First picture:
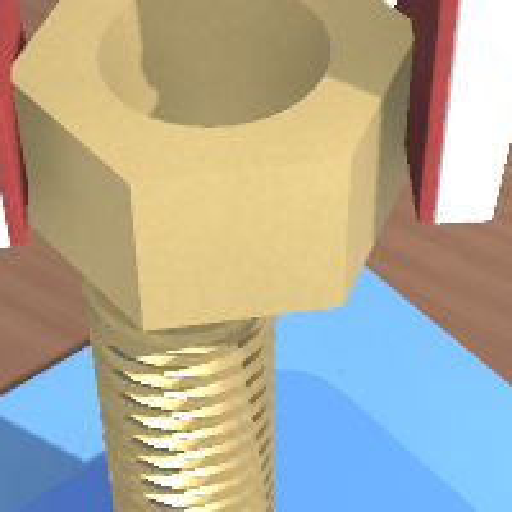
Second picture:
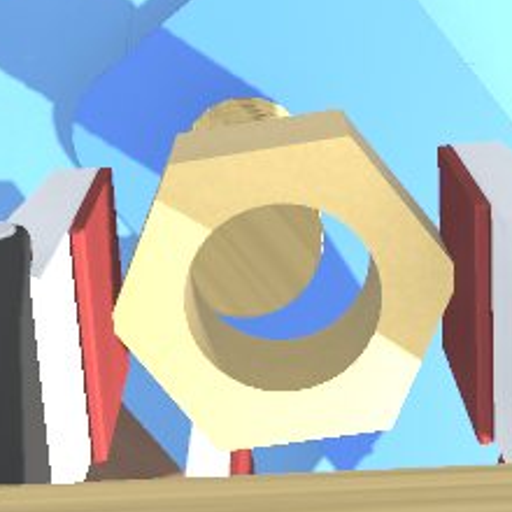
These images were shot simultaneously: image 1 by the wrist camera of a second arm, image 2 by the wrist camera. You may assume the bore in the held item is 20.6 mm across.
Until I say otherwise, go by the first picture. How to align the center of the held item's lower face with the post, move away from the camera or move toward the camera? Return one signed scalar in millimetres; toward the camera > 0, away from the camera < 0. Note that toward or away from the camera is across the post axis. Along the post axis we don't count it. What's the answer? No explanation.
0
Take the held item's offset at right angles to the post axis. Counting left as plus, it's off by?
-4 mm
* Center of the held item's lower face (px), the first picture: (219, 204)
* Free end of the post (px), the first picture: (178, 271)
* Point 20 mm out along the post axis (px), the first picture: (167, 103)
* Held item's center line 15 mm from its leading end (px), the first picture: (214, 70)
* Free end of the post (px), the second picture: (242, 244)
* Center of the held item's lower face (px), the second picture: (279, 255)
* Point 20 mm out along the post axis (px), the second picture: (240, 292)
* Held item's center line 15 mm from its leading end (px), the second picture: (281, 294)
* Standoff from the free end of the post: 8 mm
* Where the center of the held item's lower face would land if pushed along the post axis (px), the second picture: (278, 238)
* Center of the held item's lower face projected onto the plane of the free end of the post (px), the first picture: (221, 265)
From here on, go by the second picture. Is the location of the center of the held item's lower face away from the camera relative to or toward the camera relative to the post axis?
Toward
